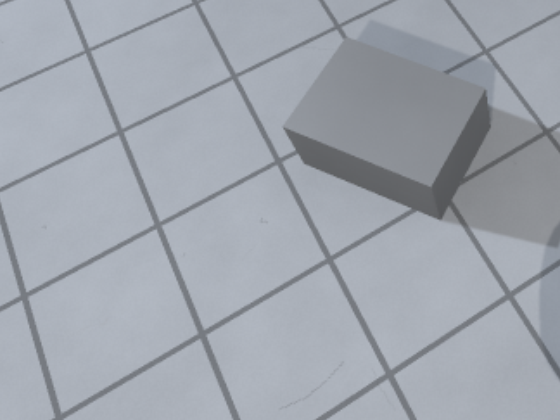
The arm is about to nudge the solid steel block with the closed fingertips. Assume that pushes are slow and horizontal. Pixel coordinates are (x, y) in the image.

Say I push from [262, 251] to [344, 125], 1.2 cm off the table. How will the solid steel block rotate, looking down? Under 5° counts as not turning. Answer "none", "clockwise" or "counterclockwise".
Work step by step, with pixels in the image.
In the image, it goes mostly up.
The center of mass is at [392, 126]. Projected to the push's height, it's at [394, 131].
The push's line passes left of the center of mass.
Pushing up, left of the center of mass, turns it clockwise.
Answer: clockwise
